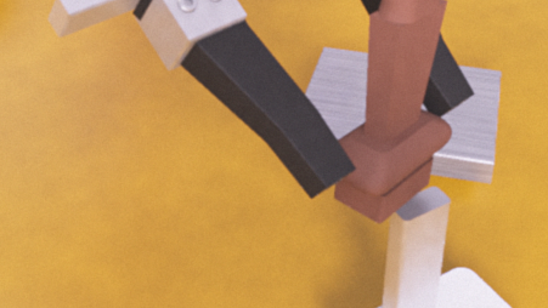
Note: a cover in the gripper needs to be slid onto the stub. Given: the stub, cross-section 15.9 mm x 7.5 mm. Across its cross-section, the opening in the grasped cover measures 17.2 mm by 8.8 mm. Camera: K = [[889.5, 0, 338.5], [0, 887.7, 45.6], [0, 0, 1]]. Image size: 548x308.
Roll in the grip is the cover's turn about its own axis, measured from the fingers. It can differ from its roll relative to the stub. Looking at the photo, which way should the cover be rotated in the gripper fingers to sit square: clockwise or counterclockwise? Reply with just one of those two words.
clockwise

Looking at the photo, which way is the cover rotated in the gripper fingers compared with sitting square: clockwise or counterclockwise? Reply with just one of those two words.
counterclockwise

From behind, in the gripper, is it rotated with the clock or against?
against

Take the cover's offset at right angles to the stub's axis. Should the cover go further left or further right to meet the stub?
right

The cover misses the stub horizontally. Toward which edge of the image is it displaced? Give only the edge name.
left

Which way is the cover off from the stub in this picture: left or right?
left

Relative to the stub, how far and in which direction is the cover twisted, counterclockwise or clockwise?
It's twisted 19° counterclockwise.

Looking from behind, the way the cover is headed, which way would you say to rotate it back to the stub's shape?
Clockwise.

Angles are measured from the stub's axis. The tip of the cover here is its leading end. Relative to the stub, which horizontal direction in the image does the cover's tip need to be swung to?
Right

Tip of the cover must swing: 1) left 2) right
2

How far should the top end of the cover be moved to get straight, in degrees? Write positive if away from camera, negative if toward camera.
-4°
